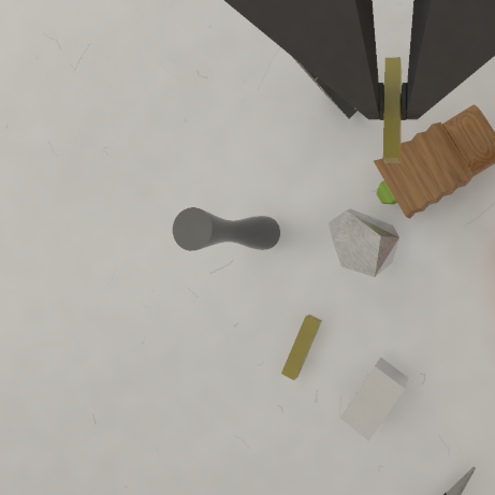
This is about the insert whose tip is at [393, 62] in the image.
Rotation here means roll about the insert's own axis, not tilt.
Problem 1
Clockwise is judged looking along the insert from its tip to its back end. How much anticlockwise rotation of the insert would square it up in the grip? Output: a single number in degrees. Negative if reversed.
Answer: 4.3
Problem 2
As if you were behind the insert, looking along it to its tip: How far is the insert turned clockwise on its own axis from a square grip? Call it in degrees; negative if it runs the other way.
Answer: -4.3
